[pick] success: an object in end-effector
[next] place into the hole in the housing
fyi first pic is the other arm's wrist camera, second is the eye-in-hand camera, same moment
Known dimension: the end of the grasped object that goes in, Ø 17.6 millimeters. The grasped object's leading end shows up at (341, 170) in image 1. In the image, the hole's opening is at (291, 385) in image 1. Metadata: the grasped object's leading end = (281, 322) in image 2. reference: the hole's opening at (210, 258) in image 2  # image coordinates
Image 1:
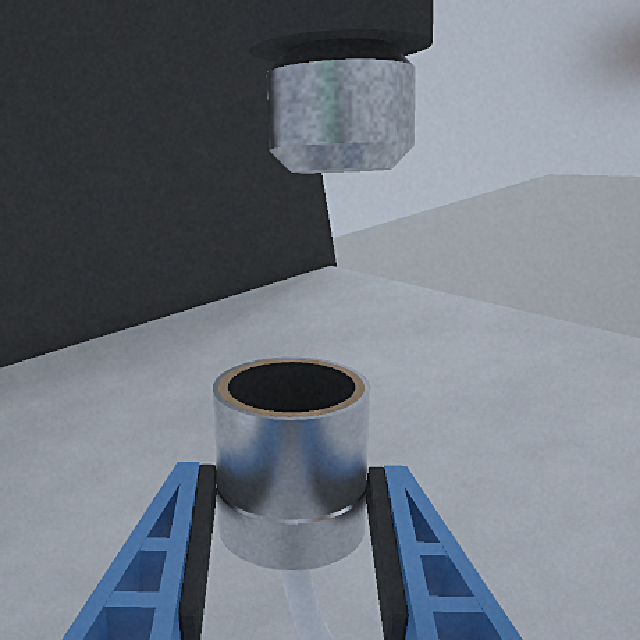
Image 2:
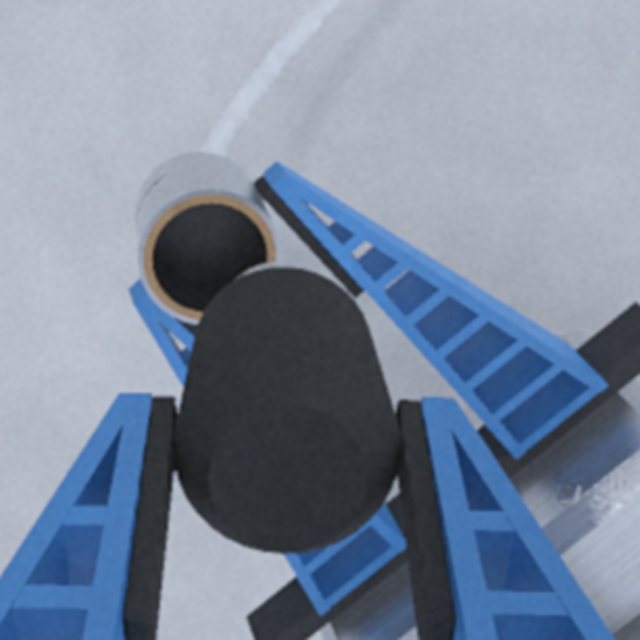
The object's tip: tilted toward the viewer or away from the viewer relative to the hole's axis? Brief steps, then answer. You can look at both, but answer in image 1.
If it were straight, the object would be seen about 82° from end-on
It's seen about 92° from end-on
Its tail end leans 92 - 82 = 10° away from the viewer, so its tip points toward the viewer
Answer: Toward
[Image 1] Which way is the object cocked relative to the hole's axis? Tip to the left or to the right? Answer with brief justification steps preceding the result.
Tip at (341, 170)
10 mm back along its center line: (340, 84)
If it were straight, that would be at (343, 83)
The difference has a component of 2.6 px to the left
At about 8.45 px/mm, that's 2.6 / 8.45 = 0.3 mm
Its tail end leans asin(0.3 / 10) = 2° that way, so its tip points to the right
Answer: Right
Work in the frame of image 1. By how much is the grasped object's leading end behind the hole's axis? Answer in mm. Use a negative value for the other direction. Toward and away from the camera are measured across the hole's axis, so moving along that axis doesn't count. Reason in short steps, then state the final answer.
Image 1: tip at (341, 170), hole at (291, 385)
Image 2: tip at (281, 322), hole at (210, 258)
Let g be the gap along the axis, d the offset away from image 1's camera, and s the offset to the right in image 1
s ≈ 6.3 mm
In image 1 it looks 26.3 mm out along the axis: 0.92 g + 0.4 d - 0.01 s = 26.3
In image 2 it looks 10.4 mm out along the axis: 0.34 g - 0.85 d - 0.4 s = 10.4
Solving: g = 30.0 mm, d = -3.2 mm
Answer: -3.2
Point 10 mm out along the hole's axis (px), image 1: (291, 318)
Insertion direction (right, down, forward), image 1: [0.01, 0.92, 0.38]
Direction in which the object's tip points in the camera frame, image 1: [0.03, 0.98, 0.22]
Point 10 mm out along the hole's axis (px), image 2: (215, 281)
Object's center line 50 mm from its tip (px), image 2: (287, 473)
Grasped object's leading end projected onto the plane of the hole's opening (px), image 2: (254, 249)
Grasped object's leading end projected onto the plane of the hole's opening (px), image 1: (336, 395)
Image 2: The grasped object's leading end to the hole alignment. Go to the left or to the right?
Left
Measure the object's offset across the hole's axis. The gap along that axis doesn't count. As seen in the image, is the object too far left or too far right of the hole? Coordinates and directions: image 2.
Too far right
